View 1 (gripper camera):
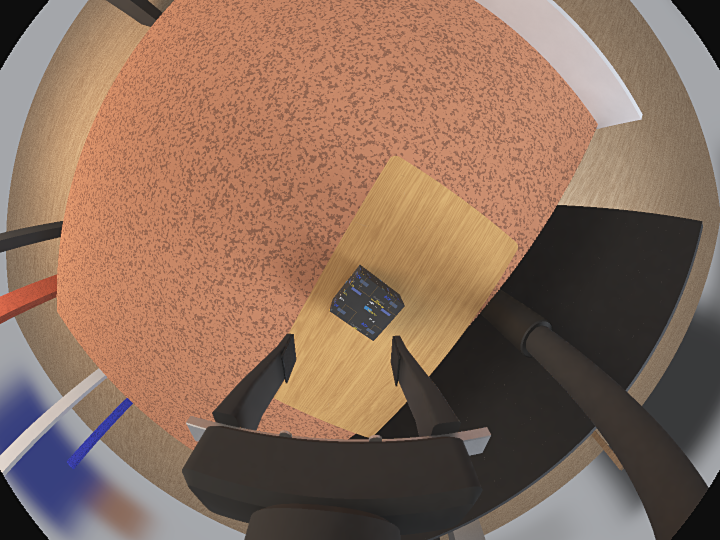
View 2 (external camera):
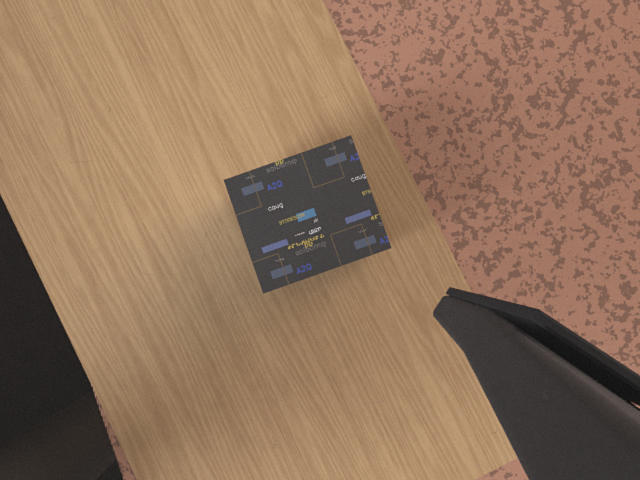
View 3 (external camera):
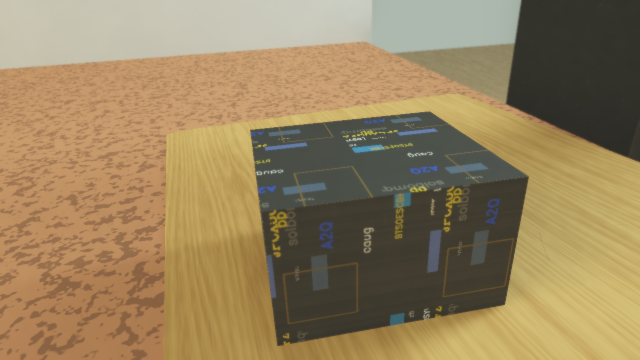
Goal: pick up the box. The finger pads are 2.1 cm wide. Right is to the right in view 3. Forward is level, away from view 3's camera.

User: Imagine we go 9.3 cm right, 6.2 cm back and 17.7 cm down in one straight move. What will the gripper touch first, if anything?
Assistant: Nothing
